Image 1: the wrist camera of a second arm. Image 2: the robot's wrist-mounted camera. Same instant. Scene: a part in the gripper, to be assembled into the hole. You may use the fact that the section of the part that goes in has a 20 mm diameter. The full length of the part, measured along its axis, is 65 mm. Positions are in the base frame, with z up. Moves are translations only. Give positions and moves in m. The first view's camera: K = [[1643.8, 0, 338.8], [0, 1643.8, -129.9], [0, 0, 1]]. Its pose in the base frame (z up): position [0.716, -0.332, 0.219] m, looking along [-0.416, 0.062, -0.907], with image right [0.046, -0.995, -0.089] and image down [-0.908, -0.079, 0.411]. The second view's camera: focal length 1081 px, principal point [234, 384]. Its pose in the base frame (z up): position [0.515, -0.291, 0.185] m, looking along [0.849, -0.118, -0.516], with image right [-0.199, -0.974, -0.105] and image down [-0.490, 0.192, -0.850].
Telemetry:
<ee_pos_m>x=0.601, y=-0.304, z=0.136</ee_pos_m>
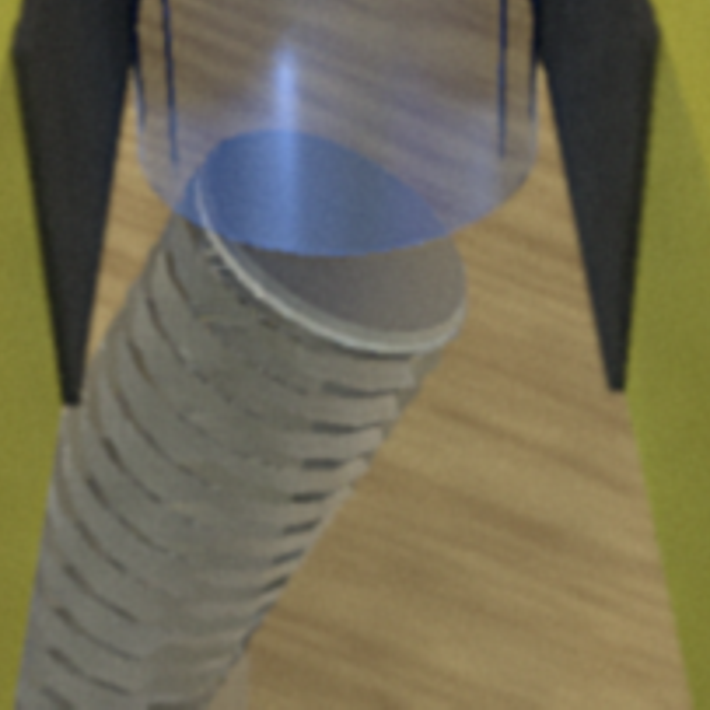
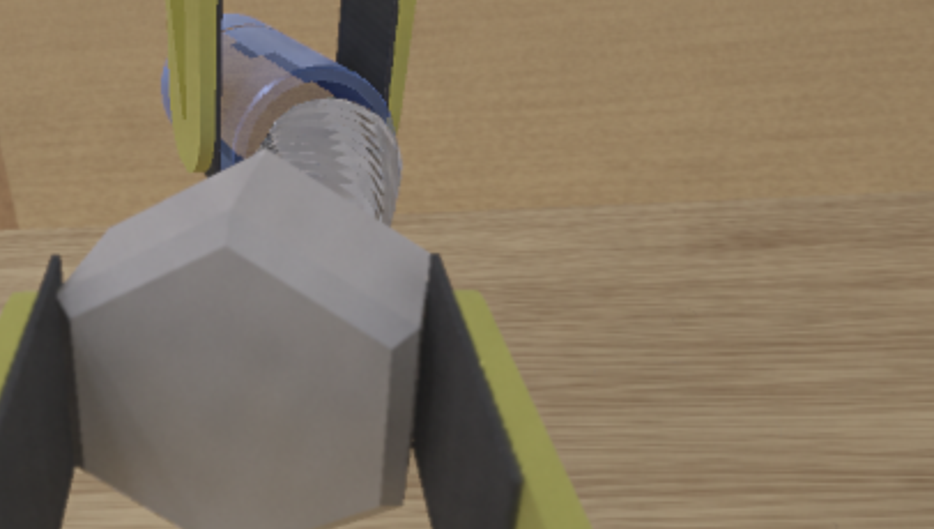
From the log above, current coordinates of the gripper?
x=0.601, y=-0.304, z=0.136
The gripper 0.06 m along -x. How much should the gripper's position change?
x=-0.060, y=0.000, z=0.000
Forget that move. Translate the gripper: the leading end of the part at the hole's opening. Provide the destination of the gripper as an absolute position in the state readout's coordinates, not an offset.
x=0.607, y=-0.304, z=0.136
